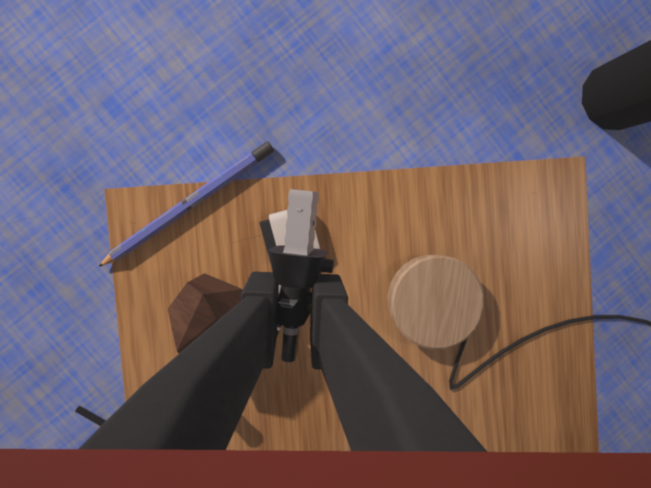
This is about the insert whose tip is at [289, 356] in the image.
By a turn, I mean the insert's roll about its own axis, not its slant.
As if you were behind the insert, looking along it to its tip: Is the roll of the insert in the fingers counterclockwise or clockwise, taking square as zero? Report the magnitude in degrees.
10 degrees clockwise
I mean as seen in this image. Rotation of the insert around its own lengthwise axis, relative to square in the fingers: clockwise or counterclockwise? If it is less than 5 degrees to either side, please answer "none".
Clockwise
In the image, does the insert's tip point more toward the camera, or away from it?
Away
